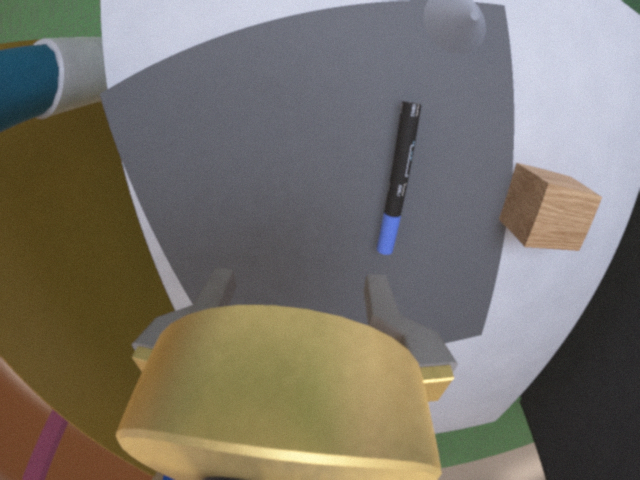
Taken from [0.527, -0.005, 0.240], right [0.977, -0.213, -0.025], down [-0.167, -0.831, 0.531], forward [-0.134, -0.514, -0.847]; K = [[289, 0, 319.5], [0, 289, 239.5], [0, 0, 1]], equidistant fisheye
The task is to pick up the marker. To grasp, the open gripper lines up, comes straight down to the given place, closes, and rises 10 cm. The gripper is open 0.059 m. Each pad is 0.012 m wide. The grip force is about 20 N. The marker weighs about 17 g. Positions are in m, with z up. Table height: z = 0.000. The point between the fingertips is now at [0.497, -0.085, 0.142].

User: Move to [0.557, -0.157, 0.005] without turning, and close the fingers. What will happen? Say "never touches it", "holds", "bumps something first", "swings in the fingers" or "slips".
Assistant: holds

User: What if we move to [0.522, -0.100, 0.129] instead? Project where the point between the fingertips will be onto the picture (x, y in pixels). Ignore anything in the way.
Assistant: [356, 281]

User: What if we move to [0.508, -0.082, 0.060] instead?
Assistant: [324, 197]

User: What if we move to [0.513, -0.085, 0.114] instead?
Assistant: [332, 243]

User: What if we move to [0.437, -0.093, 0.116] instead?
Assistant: [209, 276]

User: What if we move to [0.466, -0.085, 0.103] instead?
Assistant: [254, 245]

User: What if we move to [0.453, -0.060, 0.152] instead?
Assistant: [182, 265]

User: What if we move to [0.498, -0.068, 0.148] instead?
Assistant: [289, 259]

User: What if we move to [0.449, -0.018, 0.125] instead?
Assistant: [164, 157]
